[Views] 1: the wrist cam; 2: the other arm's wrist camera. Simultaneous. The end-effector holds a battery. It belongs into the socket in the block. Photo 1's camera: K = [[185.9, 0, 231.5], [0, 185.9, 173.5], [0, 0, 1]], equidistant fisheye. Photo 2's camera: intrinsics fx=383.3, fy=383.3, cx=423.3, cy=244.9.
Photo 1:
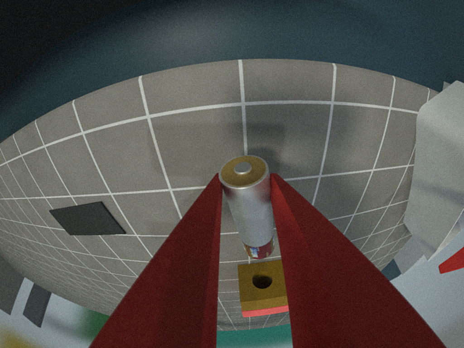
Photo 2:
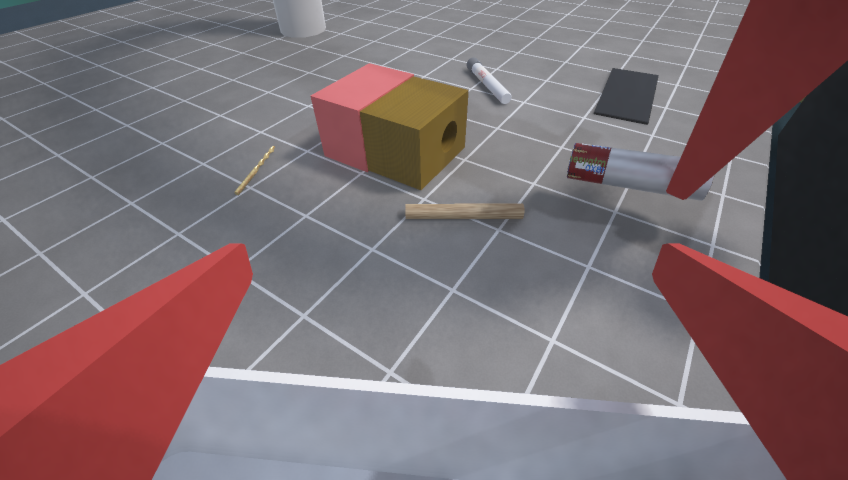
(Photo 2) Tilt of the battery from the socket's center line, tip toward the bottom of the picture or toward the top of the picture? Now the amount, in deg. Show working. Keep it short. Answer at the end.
Tip at (570, 160)
50 mm back along its center line: (665, 174)
If it were straight, that would be at (661, 187)
The difference has a component of 13.2 px toward the top of the picture
At about 1.95 px/mm, that's 13.2 / 1.95 = 6.8 mm
Its rear end leans asin(6.8 / 50) = 8° that way, so its tip points toward the bottom of the picture
So: down, 8°
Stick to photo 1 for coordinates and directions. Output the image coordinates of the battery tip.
(259, 245)
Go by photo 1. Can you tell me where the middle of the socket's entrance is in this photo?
(262, 279)
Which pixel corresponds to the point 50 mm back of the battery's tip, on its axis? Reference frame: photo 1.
(249, 200)
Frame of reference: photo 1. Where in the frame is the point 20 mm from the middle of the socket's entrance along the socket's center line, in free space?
(262, 272)
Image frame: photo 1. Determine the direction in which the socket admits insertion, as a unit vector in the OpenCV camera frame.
[0.10, 0.81, 0.58]
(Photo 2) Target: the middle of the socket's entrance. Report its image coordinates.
(449, 136)
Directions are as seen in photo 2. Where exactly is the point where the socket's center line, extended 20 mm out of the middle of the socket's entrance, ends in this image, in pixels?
(475, 144)
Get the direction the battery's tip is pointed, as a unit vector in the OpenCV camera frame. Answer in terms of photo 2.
[-0.89, -0.24, 0.38]
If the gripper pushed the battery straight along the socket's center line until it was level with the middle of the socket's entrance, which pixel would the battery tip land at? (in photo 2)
(453, 126)
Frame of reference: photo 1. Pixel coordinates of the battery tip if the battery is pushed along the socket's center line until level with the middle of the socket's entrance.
(258, 285)
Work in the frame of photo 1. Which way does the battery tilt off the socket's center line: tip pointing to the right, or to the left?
right
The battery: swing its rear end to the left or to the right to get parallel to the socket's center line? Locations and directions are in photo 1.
right
